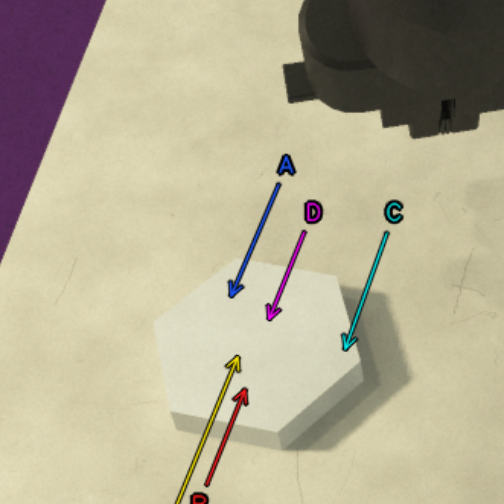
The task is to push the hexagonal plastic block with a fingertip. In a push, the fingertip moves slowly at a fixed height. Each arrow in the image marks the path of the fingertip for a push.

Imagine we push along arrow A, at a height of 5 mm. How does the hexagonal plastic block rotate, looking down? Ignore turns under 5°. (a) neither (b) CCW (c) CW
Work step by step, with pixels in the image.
The push goes from [278, 184] to [231, 295].
In the image, it goes mostly down.
The center of mass is at [258, 351].
The push's line passes left of the center of mass.
Pushing down, left of the center of mass, turns it counterclockwise.
Answer: b
